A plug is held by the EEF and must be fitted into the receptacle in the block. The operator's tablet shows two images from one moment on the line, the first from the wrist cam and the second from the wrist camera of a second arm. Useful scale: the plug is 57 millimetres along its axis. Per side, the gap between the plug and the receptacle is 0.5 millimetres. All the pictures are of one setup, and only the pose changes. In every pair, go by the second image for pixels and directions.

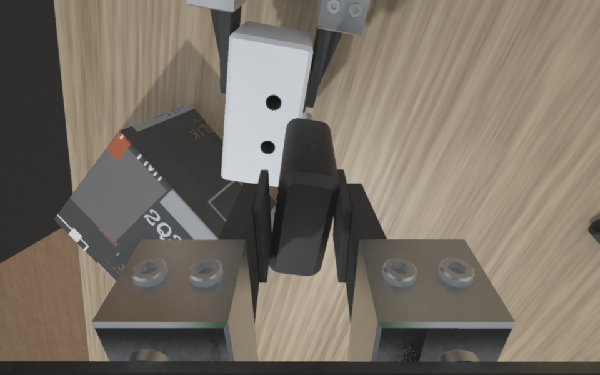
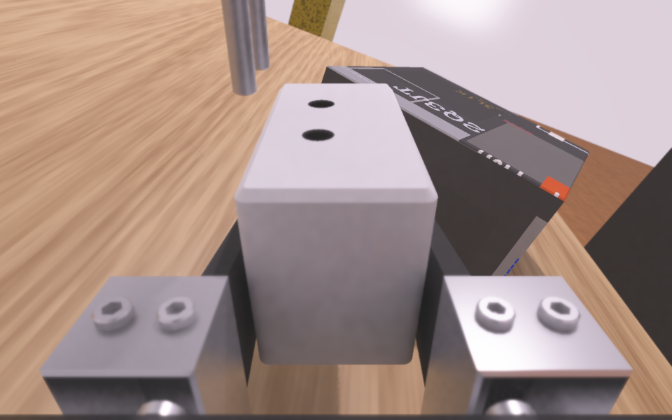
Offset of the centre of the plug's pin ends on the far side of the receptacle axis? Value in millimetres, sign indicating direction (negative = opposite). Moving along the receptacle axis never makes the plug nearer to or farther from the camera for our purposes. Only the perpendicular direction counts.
2.8
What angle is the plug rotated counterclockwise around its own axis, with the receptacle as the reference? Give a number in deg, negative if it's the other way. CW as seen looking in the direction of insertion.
1
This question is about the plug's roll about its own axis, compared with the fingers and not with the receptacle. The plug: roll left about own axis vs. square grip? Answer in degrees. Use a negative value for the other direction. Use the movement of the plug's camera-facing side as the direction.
9
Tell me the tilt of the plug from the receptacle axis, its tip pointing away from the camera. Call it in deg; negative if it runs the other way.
0
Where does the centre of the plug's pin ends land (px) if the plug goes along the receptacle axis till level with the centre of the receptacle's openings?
(257, 115)
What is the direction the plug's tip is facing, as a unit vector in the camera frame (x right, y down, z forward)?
[-0.01, 0.85, 0.53]

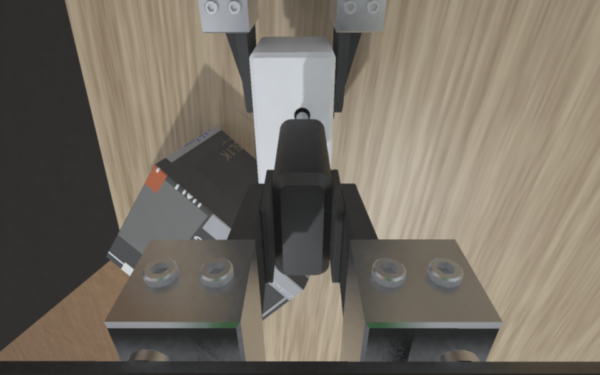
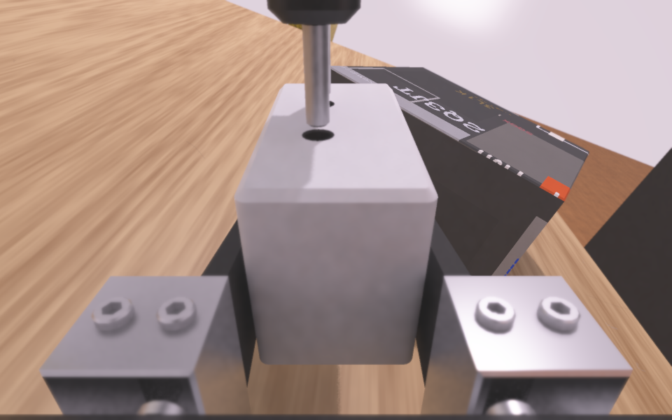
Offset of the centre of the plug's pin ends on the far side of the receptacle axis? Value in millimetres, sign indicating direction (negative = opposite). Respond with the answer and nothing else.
0.0
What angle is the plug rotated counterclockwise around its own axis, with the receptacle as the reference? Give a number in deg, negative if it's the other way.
0
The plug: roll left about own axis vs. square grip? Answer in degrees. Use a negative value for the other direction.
0
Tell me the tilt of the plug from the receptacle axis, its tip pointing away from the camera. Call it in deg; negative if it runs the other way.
0
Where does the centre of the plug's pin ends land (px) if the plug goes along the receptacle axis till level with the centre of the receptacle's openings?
(319, 117)
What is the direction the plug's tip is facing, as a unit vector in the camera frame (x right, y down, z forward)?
[0.00, 0.85, 0.53]
